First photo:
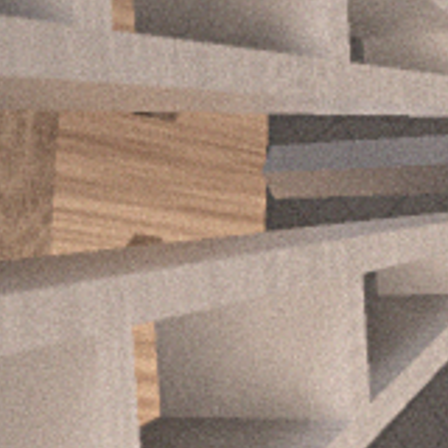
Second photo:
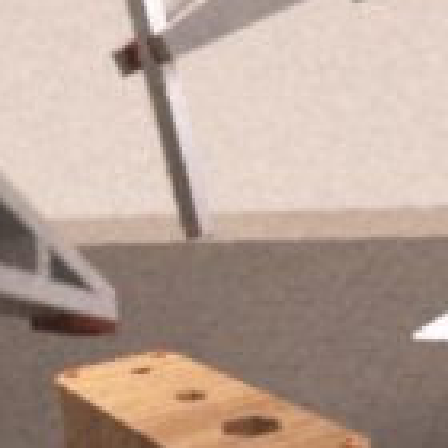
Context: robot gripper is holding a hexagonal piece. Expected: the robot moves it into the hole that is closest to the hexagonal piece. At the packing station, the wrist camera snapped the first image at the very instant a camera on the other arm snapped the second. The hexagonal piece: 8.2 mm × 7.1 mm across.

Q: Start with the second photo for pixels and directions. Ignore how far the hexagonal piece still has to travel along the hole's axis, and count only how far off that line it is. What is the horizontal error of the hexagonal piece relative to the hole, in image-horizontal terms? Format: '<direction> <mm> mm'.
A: right 5.5 mm

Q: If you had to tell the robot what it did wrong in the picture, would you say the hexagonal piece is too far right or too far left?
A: I'd say it's too far right.

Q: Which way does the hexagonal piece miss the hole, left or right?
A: right

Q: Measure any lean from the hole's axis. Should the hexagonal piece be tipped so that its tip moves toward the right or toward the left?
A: Its tip should move toward the left.

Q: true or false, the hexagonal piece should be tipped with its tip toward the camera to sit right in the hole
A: false

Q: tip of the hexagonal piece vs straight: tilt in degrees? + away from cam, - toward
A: -5°

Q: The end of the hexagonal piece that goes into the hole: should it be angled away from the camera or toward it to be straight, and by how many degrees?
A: Away from the camera, 5°

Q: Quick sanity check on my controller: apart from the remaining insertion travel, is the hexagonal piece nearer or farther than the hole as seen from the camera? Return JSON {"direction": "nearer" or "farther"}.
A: {"direction": "nearer"}
